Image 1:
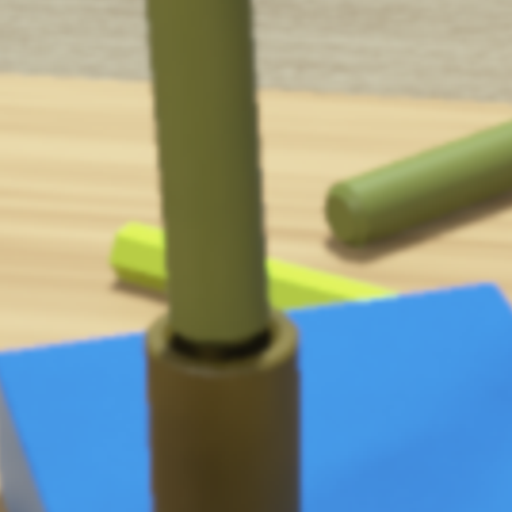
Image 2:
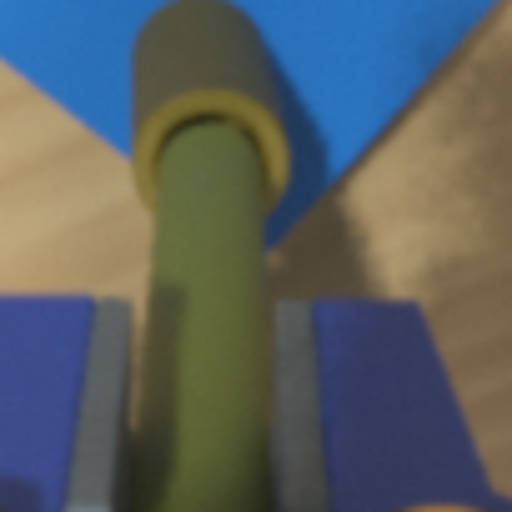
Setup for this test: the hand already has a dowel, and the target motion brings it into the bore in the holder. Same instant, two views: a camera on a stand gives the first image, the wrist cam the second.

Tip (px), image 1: [221, 330]
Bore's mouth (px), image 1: [221, 332]
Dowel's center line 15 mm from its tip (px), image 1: [210, 172]
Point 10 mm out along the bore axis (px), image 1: [219, 230]
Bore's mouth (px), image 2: [211, 166]
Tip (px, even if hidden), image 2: [210, 168]
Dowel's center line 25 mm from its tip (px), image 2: [207, 279]
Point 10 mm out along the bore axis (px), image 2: [215, 207]
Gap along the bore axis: 0.3 mm
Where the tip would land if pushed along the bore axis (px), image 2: [210, 166]
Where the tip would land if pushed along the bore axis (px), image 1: [221, 333]
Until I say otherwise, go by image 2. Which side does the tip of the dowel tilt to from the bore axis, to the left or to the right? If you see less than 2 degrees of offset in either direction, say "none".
Right
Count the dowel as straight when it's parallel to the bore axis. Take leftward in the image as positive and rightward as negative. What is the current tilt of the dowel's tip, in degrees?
-3°
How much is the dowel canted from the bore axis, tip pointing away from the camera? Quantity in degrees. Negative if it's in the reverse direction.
1
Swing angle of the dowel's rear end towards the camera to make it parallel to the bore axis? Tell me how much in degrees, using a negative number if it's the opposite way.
-1
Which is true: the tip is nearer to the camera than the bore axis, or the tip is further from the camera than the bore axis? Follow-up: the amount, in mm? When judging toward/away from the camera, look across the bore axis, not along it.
0.1 mm further
